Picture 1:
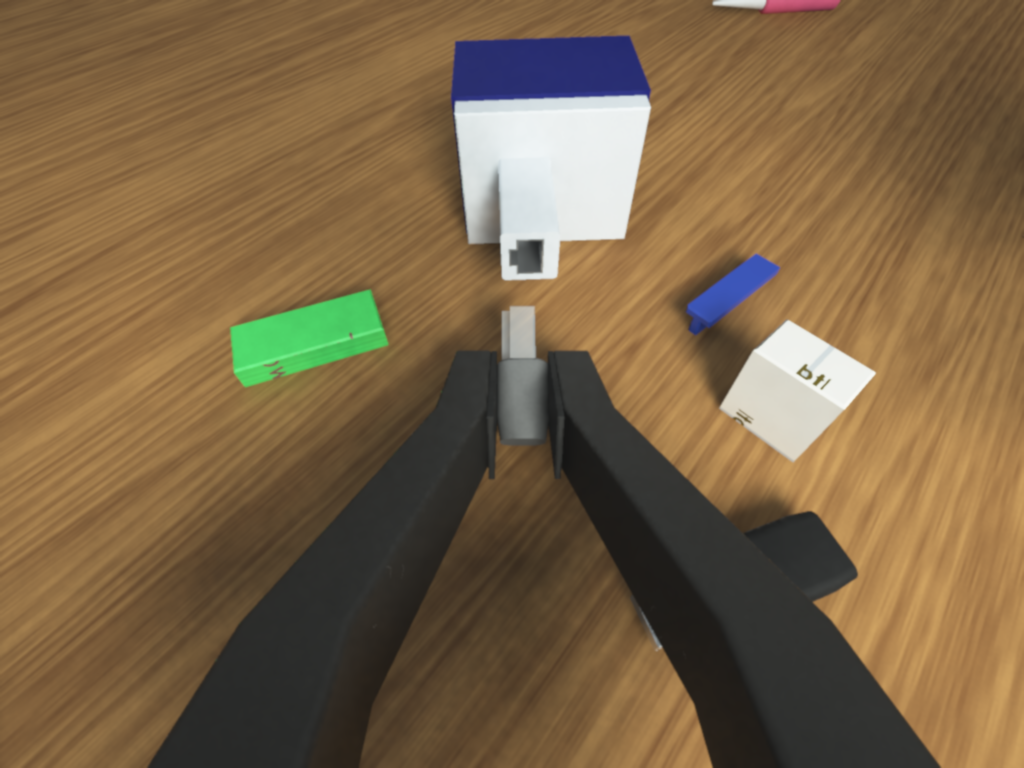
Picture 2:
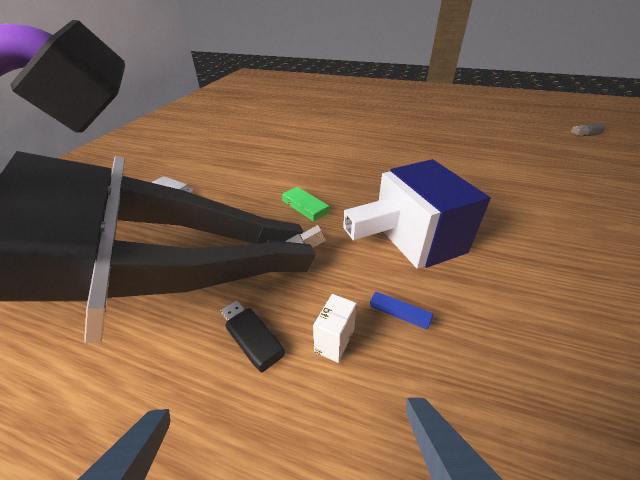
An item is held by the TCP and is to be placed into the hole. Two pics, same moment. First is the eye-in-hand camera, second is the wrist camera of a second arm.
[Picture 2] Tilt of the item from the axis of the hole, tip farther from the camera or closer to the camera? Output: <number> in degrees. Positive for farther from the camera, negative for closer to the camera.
-15
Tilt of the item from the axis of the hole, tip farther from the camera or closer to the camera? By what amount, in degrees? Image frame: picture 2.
closer, 15°
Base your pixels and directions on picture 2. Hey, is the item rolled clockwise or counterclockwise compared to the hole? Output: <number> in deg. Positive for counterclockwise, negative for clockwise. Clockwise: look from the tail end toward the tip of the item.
-1
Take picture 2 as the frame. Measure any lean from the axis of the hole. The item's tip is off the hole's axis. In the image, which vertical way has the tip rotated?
Up
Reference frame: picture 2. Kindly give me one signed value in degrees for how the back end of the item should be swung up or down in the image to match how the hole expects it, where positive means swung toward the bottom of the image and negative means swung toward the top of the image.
-13°
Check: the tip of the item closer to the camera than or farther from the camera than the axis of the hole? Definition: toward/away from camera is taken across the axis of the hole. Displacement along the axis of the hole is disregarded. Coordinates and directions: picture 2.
farther
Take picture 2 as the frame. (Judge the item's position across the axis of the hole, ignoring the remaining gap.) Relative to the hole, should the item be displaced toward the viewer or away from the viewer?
Toward the viewer
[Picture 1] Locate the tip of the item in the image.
(521, 314)
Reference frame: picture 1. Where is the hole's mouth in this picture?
(529, 257)
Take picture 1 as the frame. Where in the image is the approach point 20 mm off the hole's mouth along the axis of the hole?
(533, 306)
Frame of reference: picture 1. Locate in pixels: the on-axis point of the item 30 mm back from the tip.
(522, 419)
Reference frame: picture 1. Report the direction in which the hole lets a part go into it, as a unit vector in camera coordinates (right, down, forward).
[-0.03, -0.82, 0.58]
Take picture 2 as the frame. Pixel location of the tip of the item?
(322, 232)
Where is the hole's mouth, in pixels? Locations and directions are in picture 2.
(348, 225)
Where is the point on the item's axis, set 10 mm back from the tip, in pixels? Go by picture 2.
(310, 239)
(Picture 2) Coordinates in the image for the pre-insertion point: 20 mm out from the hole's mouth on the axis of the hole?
(324, 232)
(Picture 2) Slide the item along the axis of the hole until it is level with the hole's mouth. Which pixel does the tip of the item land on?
(346, 225)
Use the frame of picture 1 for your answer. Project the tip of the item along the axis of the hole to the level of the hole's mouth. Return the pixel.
(519, 264)
